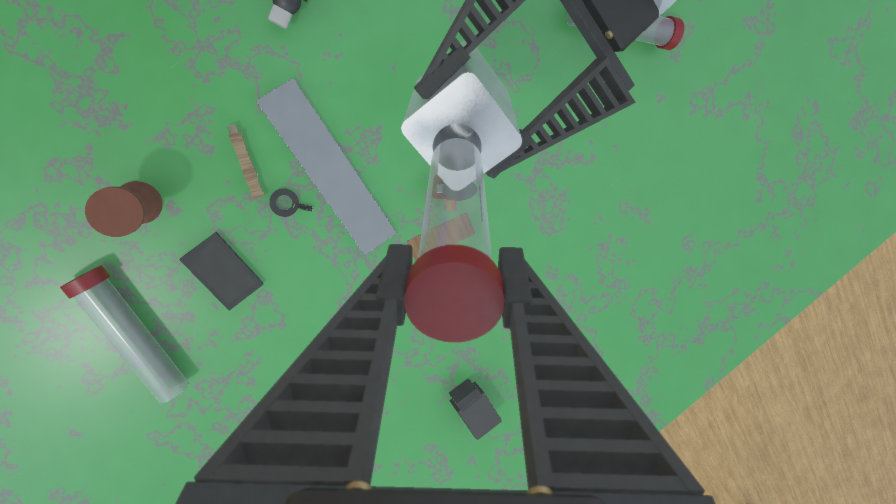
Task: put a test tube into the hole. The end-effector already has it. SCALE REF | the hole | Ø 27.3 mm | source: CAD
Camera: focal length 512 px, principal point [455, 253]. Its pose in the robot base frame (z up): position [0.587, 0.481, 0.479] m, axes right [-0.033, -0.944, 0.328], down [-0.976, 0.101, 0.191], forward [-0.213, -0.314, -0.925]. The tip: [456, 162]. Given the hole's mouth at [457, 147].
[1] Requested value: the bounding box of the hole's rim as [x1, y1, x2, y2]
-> [432, 123, 481, 170]
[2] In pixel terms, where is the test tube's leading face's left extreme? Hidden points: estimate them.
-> [433, 161]
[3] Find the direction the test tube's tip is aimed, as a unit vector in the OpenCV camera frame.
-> [0.01, -0.52, 0.85]
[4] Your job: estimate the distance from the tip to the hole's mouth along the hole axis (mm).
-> 21.8 mm
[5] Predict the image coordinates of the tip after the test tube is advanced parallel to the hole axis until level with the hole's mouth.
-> [457, 147]
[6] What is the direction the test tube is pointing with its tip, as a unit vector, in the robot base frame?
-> [0.33, -0.33, -0.89]
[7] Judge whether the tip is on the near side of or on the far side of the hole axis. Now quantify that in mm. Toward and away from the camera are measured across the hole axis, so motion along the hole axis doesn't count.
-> near side, 0.1 mm
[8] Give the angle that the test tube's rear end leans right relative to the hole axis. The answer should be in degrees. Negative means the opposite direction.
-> 0.3
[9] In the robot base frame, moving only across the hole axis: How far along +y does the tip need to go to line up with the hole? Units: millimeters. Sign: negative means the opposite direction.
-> 0.0
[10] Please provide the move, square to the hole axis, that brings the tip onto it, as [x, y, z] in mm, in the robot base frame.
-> [-0.1, 0.0, 0.0]
